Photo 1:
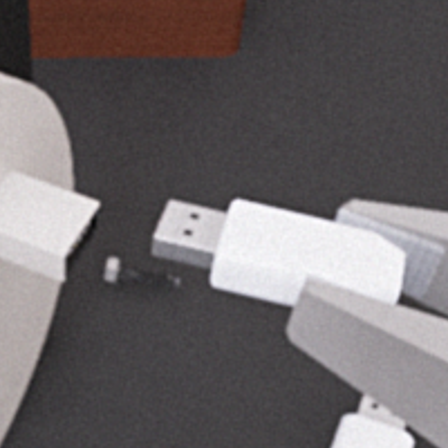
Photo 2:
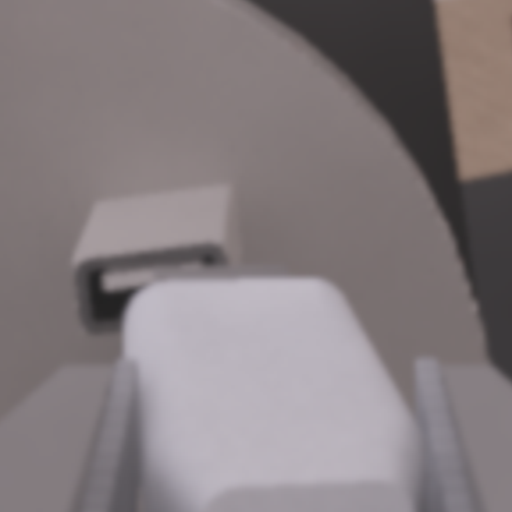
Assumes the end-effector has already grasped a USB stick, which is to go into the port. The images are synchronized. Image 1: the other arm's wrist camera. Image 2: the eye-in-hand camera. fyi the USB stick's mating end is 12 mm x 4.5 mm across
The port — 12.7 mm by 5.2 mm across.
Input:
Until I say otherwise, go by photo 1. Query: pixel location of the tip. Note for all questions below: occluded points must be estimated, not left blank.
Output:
(160, 227)
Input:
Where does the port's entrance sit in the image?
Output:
(81, 242)
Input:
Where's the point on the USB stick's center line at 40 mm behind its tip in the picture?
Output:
(369, 277)
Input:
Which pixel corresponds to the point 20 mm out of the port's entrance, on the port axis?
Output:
(178, 279)
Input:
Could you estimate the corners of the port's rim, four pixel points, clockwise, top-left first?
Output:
(96, 211), (96, 230), (66, 274), (66, 255)
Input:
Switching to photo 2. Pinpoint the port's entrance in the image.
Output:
(153, 288)
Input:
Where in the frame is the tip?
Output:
(219, 290)
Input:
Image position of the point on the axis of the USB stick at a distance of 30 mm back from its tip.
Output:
(269, 436)
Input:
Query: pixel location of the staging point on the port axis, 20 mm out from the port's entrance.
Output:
(132, 372)
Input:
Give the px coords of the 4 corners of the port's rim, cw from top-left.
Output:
(85, 270), (214, 253), (221, 306), (92, 323)
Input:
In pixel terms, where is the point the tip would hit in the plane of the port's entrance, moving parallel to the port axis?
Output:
(225, 244)
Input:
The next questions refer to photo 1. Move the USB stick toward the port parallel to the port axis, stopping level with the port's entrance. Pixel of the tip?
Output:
(99, 204)
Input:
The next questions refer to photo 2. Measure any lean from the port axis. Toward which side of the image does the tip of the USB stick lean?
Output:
Left
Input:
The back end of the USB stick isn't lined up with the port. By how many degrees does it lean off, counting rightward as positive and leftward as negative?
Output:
+9°
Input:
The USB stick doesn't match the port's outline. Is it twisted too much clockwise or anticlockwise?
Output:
clockwise
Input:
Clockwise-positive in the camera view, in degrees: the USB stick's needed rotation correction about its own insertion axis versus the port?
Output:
-9°
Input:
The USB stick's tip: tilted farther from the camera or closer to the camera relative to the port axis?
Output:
Farther
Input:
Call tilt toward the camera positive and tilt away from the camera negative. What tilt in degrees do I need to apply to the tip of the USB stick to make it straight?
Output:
+3°
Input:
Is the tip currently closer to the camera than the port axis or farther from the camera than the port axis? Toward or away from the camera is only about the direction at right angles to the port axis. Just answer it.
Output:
Closer
